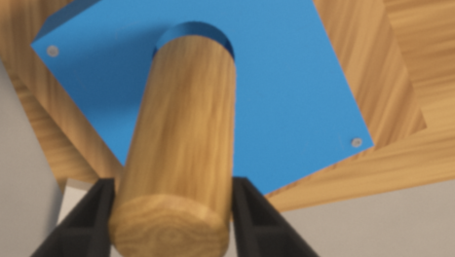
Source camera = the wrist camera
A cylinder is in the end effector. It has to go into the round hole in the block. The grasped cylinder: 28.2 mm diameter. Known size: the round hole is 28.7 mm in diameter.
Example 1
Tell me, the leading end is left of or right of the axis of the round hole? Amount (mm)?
0 mm
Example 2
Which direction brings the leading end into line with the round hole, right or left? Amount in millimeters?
0 mm
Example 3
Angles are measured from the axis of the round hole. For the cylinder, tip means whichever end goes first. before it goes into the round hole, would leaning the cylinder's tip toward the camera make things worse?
yes
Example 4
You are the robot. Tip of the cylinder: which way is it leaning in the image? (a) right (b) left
a
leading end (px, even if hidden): (193, 71)
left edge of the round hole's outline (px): (152, 66)
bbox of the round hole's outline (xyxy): [152, 21, 234, 99]
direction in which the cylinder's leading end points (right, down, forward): [0.11, -0.68, 0.73]
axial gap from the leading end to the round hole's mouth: 8 mm
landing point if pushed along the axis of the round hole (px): (192, 62)
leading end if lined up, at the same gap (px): (194, 71)
